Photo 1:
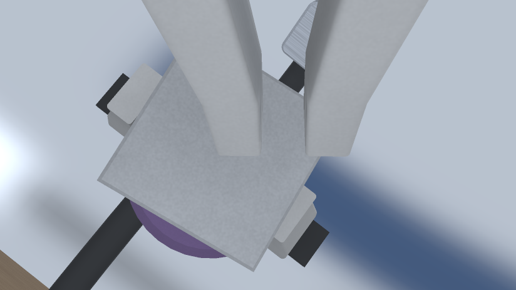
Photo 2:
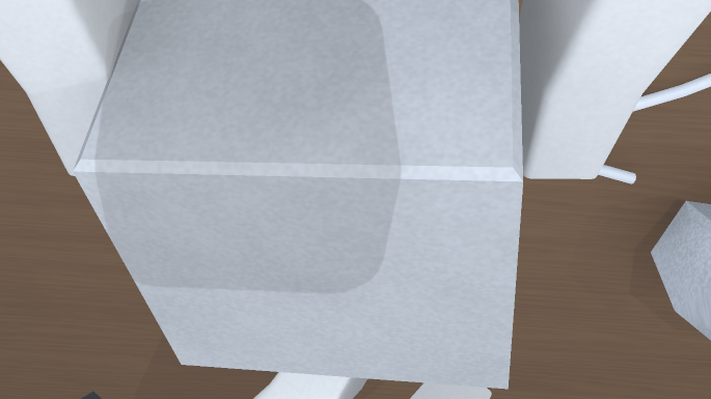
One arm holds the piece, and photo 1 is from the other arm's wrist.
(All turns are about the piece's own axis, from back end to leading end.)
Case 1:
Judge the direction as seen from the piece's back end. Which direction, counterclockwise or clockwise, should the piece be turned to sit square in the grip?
Counterclockwise

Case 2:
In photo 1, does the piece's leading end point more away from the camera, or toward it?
Toward

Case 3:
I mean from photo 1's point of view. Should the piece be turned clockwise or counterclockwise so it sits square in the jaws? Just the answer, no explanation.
Clockwise

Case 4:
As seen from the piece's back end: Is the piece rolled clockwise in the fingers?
Yes

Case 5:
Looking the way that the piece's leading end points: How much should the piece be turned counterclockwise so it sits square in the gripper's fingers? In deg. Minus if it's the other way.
+7
